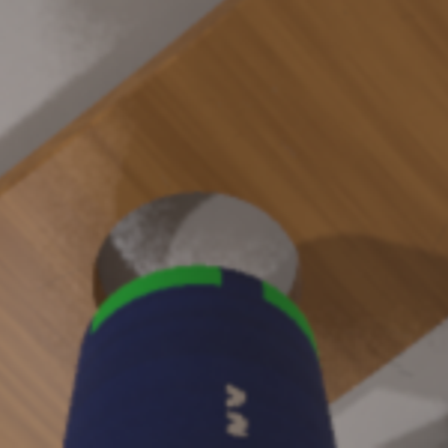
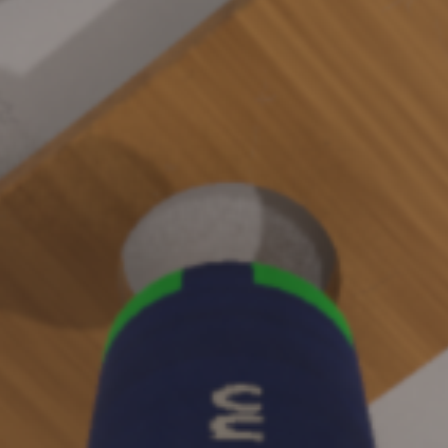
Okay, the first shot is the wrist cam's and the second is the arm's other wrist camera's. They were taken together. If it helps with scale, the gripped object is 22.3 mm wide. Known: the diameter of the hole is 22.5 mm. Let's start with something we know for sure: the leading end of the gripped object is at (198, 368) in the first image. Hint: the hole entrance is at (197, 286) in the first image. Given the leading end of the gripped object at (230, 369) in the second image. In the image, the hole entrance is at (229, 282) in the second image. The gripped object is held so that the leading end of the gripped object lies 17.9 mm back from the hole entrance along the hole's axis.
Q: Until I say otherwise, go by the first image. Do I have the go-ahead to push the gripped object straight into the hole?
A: Yes. It's lined up and straight, so slide it straight in.
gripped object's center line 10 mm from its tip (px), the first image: (199, 424)
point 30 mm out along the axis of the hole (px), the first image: (199, 437)
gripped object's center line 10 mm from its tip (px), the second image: (230, 429)
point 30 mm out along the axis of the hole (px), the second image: (231, 442)
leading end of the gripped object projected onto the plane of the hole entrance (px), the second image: (229, 282)
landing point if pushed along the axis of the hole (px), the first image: (197, 286)
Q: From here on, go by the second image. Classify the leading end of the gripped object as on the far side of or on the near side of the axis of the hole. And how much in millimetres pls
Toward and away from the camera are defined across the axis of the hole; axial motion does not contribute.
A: 0.0 mm
